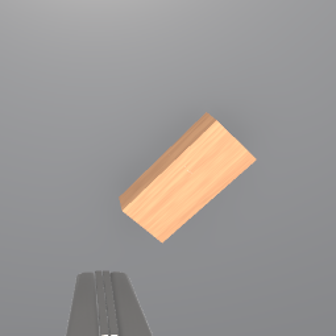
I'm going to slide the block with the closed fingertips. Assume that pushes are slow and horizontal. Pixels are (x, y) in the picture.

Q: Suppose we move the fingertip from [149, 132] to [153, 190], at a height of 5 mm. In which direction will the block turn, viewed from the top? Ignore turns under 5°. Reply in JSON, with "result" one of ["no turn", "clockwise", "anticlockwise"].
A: {"result": "anticlockwise"}

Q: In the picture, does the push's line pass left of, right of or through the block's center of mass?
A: Left of it

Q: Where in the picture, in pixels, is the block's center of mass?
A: [183, 179]

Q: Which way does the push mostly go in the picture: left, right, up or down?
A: down
